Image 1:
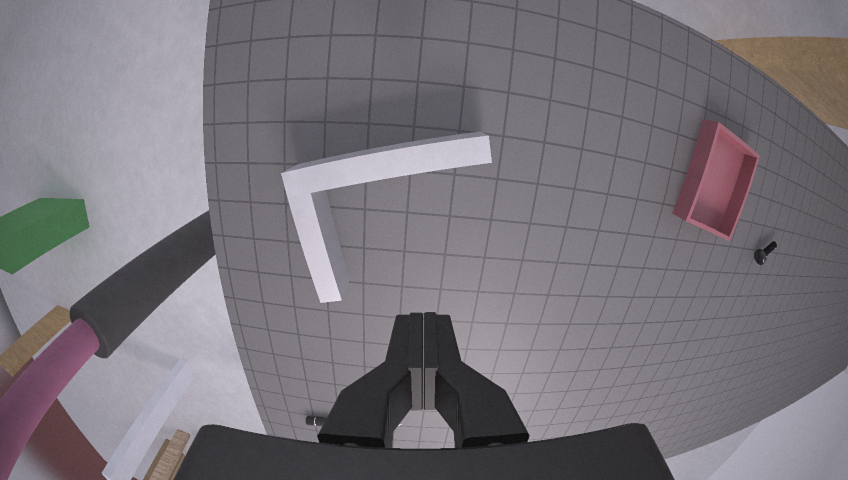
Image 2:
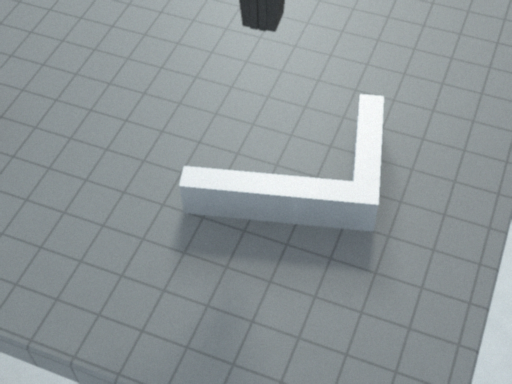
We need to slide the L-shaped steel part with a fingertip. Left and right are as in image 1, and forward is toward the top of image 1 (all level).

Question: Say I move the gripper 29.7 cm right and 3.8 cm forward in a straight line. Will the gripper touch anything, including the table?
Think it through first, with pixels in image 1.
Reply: Path of the gripper's tip: (423, 334) to (824, 243)
Height above the table: 12.7 cm to 12.7 cm
Nothing is in the way.
Answer: No
